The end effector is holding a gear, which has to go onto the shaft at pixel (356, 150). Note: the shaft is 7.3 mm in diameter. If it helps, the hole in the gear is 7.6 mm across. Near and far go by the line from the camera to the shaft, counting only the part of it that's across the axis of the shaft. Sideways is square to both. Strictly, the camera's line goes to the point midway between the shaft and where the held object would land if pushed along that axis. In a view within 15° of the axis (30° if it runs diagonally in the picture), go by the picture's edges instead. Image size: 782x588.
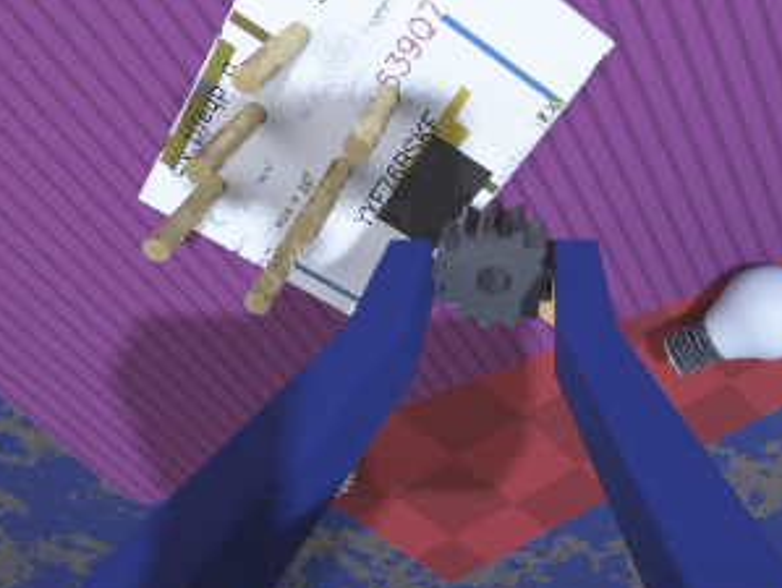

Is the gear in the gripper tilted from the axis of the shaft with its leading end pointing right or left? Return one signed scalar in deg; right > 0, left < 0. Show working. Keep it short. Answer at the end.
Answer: Leading end at (497, 250)
10 mm back along its center line: (494, 274)
If it were straight, that would be at (494, 274)
The difference has a component of 0.0 px right
At about 4.6 px/mm, that's 0.0 / 4.6 = 0.0 mm
Its tail end leans asin(0.0 / 10) = 0° that way
Answer: 0
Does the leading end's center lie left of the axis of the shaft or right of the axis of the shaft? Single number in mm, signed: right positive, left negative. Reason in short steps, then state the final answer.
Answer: Leading end at (497, 250), shaft at (356, 150)
Gap along the axis ≈ 31.8 mm
Pushed straight on, it lands at (506, 189)
Its miss has a component of 153.7 px right
Scale that way ≈ 3.93 px/mm
Offset = 153.7 / 3.93 = 39.1 mm
Answer: +39.1
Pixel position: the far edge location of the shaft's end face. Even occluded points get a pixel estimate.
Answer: (353, 162)
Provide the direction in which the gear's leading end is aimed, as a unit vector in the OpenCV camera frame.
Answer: [0.00, -0.55, 0.83]
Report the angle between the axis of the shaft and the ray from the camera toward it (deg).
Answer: 27°
